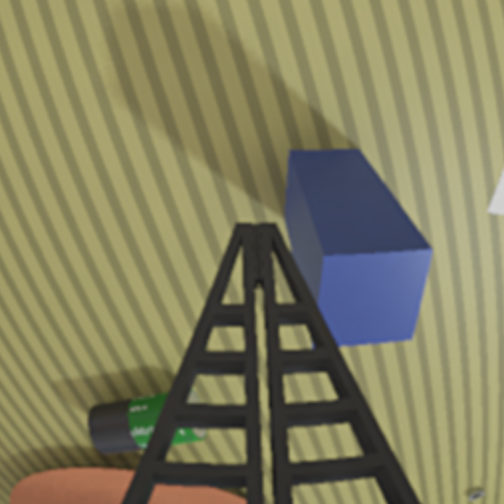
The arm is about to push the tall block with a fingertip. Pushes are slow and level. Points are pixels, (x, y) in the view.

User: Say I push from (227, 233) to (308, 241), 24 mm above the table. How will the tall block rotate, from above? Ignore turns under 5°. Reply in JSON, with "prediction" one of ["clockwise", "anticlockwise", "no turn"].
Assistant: {"prediction": "anticlockwise"}

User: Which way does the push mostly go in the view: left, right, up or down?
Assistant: right
